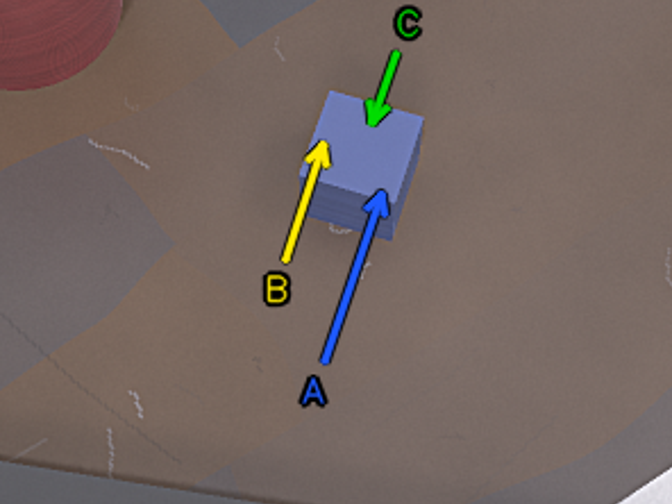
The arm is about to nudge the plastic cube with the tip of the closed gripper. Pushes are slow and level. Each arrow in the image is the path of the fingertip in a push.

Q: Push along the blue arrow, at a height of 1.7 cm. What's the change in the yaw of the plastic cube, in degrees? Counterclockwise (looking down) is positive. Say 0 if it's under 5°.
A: 35
